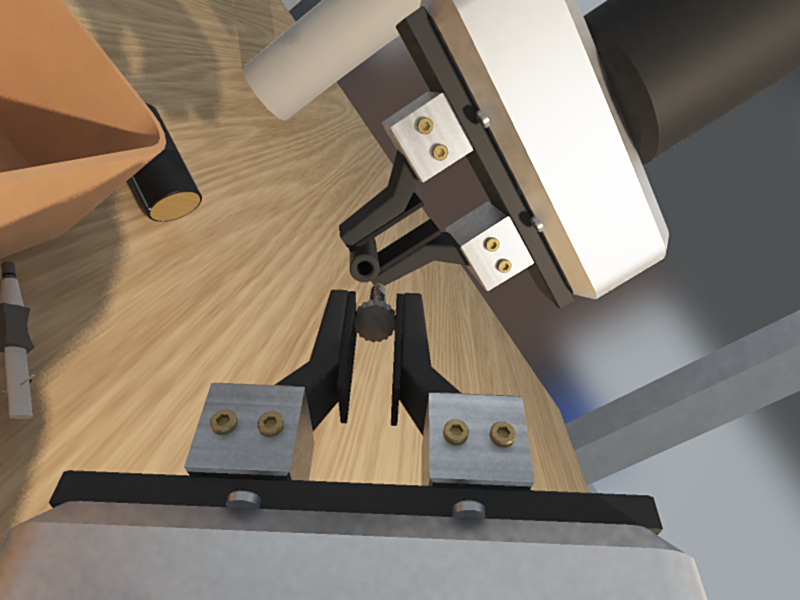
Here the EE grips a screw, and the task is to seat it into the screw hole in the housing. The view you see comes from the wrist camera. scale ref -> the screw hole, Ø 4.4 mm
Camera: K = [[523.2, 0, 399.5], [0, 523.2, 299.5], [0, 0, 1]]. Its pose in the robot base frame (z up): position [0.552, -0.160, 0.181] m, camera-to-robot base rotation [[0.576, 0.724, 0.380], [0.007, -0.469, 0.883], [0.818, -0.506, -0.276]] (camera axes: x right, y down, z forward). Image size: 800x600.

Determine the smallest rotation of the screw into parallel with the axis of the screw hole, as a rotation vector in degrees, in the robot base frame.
[-5, 0, 3]
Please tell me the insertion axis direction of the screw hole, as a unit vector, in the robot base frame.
[0.00, 0.99, -0.11]
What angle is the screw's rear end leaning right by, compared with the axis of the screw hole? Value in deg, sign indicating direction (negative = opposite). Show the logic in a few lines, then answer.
Tip at (378, 290)
10 mm back along its center line: (376, 306)
If it were straight, that would be at (380, 306)
The difference has a component of 3.9 px left
At about 4.18 px/mm, that's 3.9 / 4.18 = 0.9 mm
Its rear end leans asin(0.9 / 10) = 5° that way, so its tip points right
=> -5
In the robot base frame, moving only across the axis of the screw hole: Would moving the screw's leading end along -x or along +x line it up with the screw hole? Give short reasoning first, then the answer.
Move right ≈ -3.3 mm, along [0.53, 0.09, 0.84]
Move farther from the camera ≈ -0.2 mm, along [0.85, -0.06, -0.52]
x: -3.3 × 0.53 + -0.2 × 0.85 = -1.9 mm
=> -x
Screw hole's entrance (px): (364, 269)
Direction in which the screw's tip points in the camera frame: [0.01, -0.42, 0.91]
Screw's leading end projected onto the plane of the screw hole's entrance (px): (376, 268)
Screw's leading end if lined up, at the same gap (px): (365, 290)
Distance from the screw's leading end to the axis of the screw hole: 3.3 mm
